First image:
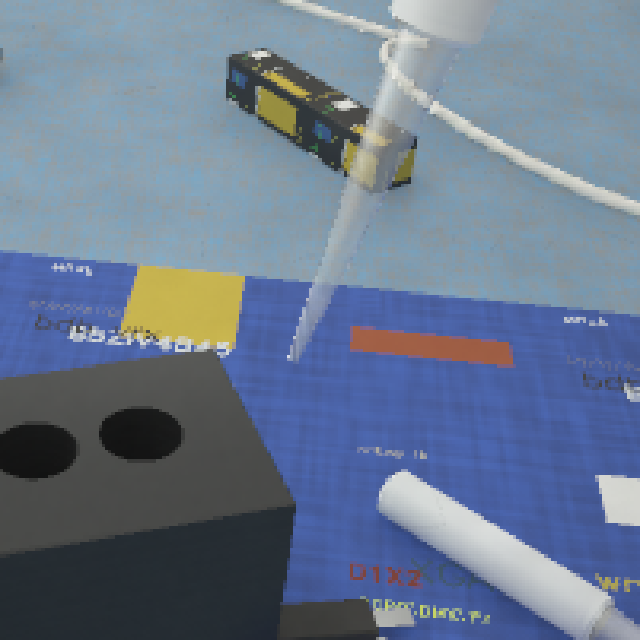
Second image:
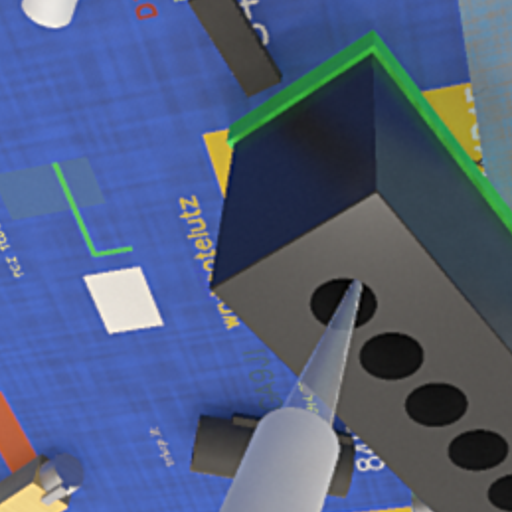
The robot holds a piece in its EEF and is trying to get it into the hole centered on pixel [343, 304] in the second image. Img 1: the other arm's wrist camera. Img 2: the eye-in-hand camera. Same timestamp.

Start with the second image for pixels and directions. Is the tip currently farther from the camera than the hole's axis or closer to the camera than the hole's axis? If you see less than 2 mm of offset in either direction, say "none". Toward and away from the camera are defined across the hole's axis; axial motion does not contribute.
Closer

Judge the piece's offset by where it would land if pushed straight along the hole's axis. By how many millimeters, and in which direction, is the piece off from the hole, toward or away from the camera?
26 mm toward the camera

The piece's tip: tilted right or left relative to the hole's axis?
Right

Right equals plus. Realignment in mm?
-3 mm

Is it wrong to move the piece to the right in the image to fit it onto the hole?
Yes

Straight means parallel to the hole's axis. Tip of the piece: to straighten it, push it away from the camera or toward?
Toward
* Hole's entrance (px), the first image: (141, 433)
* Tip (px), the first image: (293, 360)
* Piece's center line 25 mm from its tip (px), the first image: (352, 220)
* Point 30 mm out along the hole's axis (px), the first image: (144, 293)
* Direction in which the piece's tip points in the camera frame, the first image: [-0.28, 0.80, 0.53]
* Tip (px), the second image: (357, 284)
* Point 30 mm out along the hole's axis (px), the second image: (342, 398)
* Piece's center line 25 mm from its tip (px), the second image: (333, 347)
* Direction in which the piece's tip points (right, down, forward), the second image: [0.23, -0.44, 0.87]
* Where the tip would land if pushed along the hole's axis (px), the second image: (356, 208)
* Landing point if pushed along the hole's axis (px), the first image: (277, 479)
